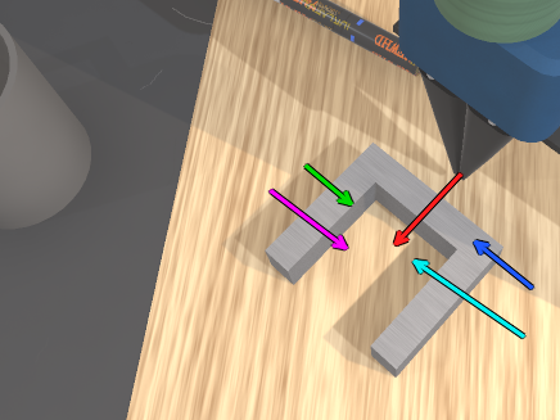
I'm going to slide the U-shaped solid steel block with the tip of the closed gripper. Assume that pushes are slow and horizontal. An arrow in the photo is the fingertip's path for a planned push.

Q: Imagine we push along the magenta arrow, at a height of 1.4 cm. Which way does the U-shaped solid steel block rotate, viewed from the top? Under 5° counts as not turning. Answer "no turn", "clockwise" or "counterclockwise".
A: counterclockwise
